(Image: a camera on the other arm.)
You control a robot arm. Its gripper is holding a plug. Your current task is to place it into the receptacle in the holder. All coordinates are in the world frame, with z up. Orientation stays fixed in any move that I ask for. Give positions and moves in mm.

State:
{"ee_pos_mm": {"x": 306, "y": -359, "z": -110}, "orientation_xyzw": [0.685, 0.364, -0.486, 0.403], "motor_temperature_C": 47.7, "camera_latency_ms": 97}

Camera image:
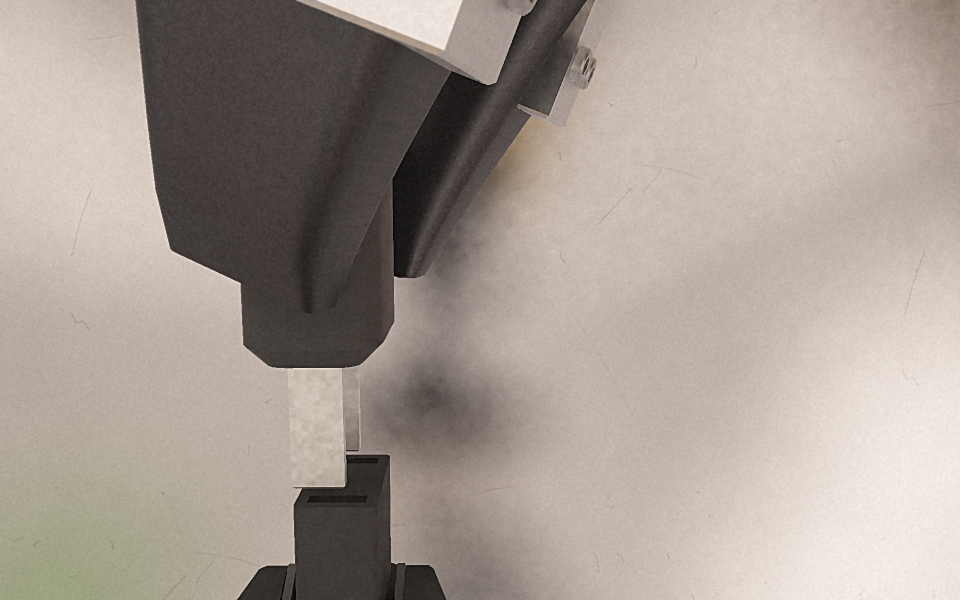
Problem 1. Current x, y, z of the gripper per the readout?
{"x": 306, "y": -359, "z": -110}
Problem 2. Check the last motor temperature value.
47.7 C
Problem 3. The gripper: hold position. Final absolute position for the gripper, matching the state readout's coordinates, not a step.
{"x": 306, "y": -359, "z": -110}
